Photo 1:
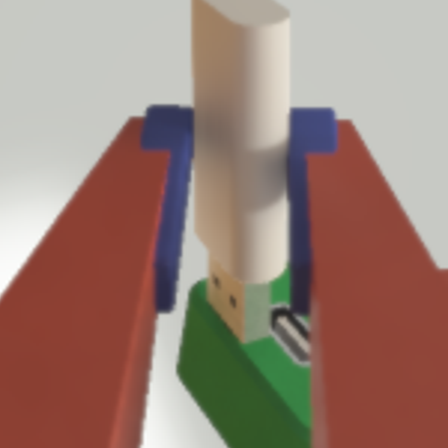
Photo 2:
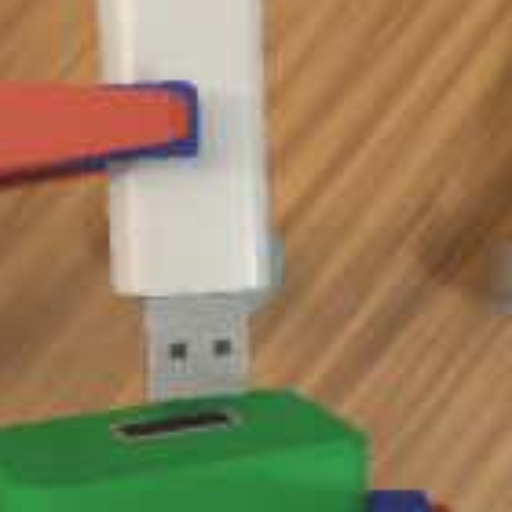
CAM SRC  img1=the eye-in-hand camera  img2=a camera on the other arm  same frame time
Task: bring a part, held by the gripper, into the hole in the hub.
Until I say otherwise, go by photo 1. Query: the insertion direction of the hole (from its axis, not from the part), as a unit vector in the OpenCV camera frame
[-0.16, 0.87, 0.46]

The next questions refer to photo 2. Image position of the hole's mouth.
(175, 424)

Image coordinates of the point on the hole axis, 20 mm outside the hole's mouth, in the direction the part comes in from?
(165, 243)

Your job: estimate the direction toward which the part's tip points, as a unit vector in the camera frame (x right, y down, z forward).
[0.04, 0.97, 0.22]

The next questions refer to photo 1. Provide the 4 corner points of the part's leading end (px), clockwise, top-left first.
(207, 300), (233, 292), (270, 336), (243, 345)

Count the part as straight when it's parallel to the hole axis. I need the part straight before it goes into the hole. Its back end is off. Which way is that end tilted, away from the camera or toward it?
Toward the camera.

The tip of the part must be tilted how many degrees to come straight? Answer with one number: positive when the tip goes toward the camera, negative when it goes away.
+2°

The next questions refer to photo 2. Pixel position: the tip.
(196, 397)

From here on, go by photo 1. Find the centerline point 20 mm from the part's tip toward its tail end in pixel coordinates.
(238, 203)

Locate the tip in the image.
(238, 318)

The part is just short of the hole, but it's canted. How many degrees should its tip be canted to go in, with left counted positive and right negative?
+8°

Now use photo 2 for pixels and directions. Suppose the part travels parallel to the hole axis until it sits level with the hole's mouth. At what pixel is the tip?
(196, 403)

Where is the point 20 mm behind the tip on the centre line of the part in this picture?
(188, 220)

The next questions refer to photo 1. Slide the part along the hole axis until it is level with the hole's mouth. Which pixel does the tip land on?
(237, 322)

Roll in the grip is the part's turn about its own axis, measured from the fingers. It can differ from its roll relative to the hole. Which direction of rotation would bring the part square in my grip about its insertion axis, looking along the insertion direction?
Clockwise

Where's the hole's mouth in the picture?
(293, 333)

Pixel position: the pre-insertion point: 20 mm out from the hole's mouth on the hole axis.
(318, 220)
